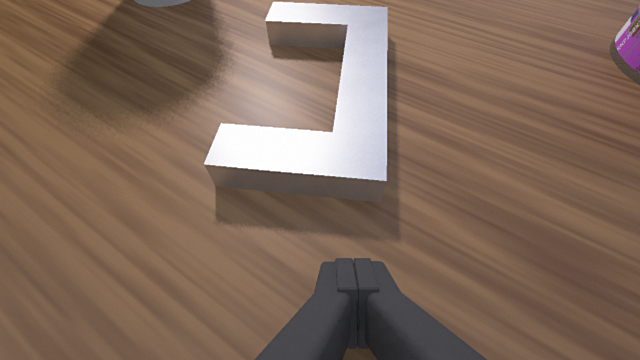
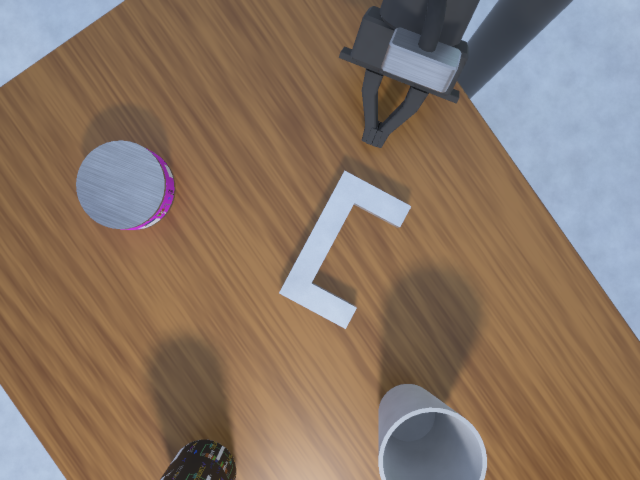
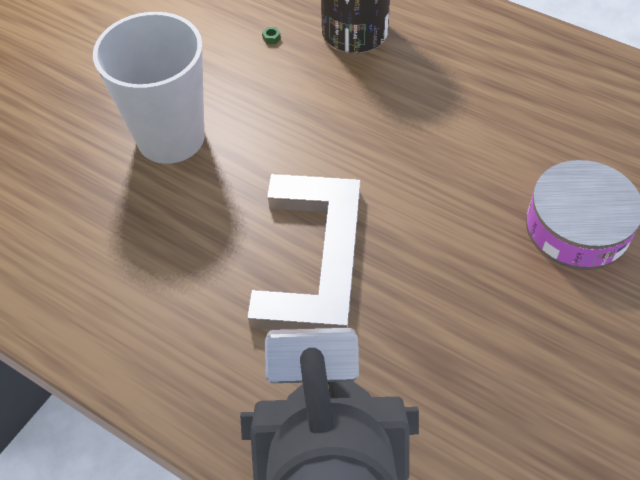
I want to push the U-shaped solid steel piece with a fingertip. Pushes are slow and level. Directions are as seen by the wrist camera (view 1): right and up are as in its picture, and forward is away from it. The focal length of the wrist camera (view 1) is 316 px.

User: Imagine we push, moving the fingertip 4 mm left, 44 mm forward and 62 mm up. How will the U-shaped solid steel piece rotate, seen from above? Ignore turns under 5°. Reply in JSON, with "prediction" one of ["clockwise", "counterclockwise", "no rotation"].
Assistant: {"prediction": "no rotation"}

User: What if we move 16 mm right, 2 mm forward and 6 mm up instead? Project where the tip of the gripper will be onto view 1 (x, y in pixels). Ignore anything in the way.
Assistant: (397, 265)
